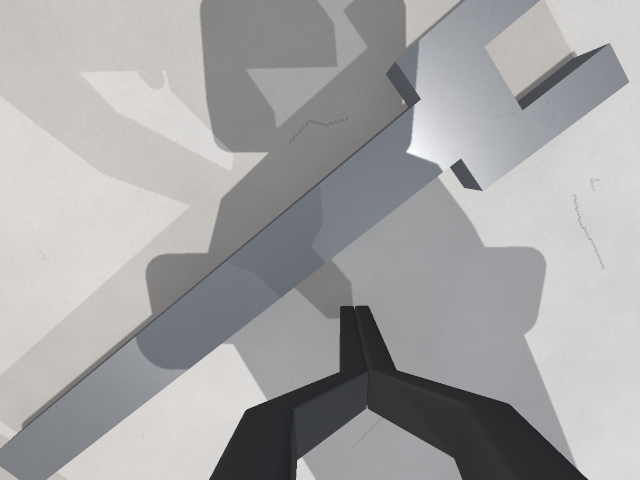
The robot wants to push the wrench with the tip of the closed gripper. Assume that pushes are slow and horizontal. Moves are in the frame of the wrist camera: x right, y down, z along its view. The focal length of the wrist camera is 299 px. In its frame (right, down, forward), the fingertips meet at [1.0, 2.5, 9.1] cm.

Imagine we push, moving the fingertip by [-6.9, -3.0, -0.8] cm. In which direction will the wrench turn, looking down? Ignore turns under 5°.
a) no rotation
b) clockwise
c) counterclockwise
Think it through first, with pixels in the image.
The push goes from [354, 322] to [109, 222].
In the image, it goes mostly left.
The center of mass is at [274, 259].
The push's line passes below the center of mass.
Pushing left, below the center of mass, turns it clockwise.
Answer: b

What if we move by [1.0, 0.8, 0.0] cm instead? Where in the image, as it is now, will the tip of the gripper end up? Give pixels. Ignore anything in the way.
[386, 349]

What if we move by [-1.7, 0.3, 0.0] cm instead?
[298, 332]

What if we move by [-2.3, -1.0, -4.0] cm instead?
[246, 328]
